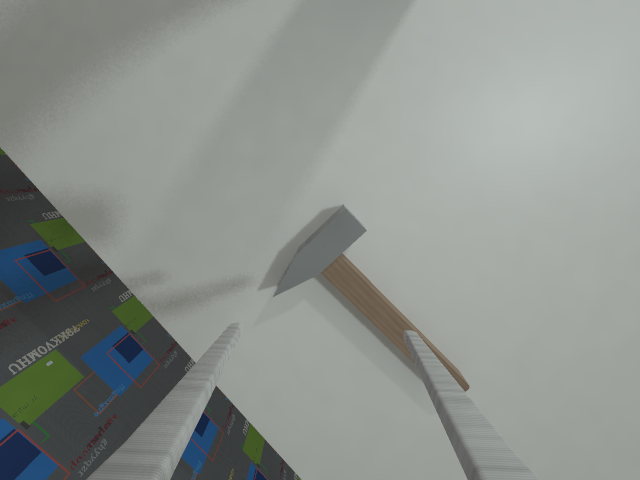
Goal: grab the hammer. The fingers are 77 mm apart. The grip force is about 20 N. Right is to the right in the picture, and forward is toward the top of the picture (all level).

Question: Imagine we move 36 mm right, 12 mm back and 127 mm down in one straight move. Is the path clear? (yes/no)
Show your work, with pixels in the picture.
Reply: Path of the gripper's tip: [323, 330] to [362, 264]
Height above the table: 145 mm to 17 mm
After 124 mm, a finger hits the hammer at [313, 263].
Answer: no
